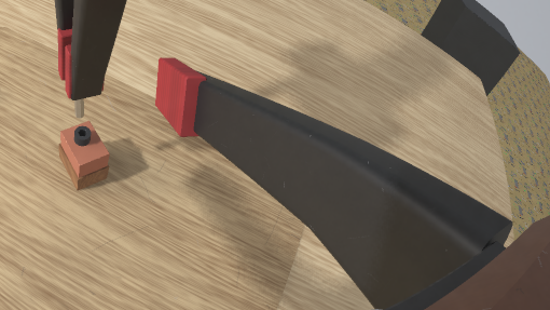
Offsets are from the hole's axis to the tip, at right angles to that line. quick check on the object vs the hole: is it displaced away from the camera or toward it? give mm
toward the camera, 1.4 mm

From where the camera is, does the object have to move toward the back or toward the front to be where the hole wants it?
back

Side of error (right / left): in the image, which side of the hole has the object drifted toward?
Left

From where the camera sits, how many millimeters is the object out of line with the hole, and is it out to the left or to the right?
2.6 mm, to the left

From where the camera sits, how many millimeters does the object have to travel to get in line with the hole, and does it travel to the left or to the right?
2.6 mm, to the right
